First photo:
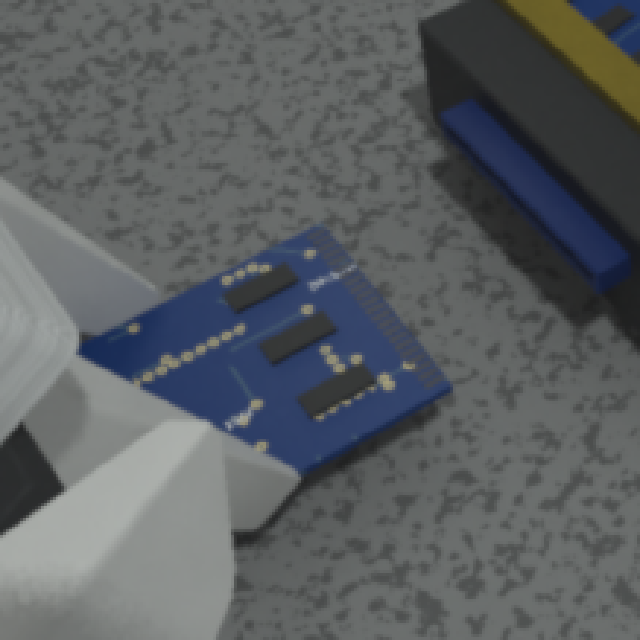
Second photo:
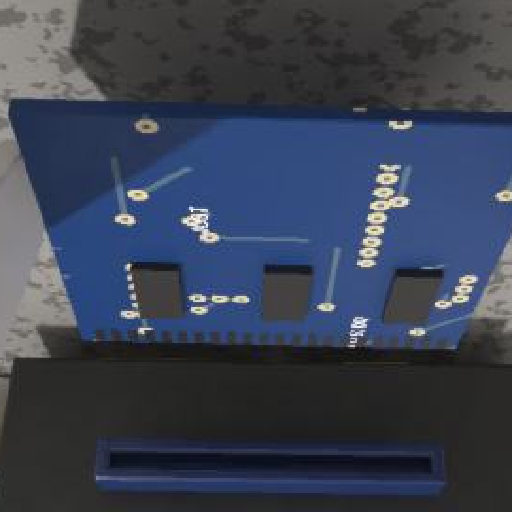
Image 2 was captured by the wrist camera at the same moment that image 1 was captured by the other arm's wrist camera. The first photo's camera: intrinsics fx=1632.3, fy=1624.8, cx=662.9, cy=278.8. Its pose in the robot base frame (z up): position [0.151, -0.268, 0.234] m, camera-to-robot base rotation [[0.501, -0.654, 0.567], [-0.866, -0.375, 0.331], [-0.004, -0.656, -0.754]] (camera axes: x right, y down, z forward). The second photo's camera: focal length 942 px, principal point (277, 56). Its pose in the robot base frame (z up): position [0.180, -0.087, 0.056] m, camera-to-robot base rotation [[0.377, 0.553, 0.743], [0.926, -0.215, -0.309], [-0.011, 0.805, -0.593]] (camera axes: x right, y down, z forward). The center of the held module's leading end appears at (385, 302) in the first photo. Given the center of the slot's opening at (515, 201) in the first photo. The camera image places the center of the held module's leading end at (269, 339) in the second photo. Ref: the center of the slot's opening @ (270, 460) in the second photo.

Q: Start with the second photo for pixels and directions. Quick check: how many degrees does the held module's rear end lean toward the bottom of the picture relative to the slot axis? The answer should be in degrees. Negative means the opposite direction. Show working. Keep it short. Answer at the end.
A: Leading end at (269, 339)
30 mm back along its center line: (278, 224)
If it were straight, that would be at (271, 233)
The difference has a component of 8.5 px toward the top of the picture
At about 9.16 px/mm, that's 8.5 / 9.16 = 0.9 mm
Its rear end leans asin(0.9 / 30) = 2° that way, so its leading end points toward the bottom of the picture
Final answer: -2
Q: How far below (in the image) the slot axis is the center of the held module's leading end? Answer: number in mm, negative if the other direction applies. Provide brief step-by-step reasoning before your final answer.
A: Leading end at (269, 339), slot at (270, 460)
Gap along the axis ≈ 28.5 mm
Pushed straight in, it lands at (268, 406)
Its miss has a component of 53.9 px toward the top of the picture
Scale that way ≈ 7.09 px/mm
Offset = 53.9 / 7.09 = 7.6 mm
Final answer: -7.6
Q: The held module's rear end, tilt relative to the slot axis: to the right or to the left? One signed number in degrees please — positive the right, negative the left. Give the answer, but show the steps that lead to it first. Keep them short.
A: Leading end at (269, 339)
30 mm back along its center line: (278, 224)
If it were straight, that would be at (271, 233)
The difference has a component of 7.6 px to the right
At about 10.0 px/mm, that's 7.6 / 10.0 = 0.8 mm
Its rear end leans asin(0.8 / 30) = 2° that way, so its leading end points to the left
Final answer: +2
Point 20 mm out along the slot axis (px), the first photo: (420, 251)
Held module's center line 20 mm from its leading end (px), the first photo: (283, 357)
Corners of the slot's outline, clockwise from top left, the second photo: (110, 451), (430, 455), (432, 470), (108, 465)
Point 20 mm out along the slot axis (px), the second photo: (271, 421)
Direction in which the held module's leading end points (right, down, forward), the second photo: [-0.04, 0.62, 0.79]
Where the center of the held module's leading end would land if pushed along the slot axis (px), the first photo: (519, 230)
